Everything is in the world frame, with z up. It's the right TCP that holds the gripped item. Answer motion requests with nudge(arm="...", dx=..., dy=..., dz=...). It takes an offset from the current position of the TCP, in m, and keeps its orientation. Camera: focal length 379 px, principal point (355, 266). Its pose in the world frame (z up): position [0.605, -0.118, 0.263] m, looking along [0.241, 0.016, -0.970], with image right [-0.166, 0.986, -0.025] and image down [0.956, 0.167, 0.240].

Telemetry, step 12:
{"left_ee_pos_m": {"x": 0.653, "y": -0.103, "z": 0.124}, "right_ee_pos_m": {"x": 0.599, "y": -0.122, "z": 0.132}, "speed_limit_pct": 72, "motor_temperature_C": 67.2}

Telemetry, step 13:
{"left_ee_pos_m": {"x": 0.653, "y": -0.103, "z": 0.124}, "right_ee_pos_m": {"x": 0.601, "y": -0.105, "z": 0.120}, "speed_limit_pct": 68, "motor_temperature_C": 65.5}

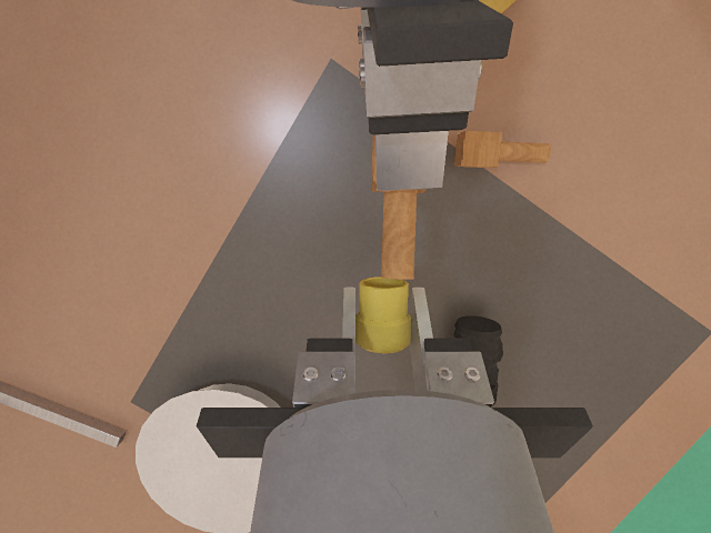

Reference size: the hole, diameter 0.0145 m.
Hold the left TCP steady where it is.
nudge(arm="left", dx=0.000, dy=0.000, dz=0.000)
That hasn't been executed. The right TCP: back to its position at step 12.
nudge(arm="right", dx=-0.002, dy=-0.017, dz=0.012)
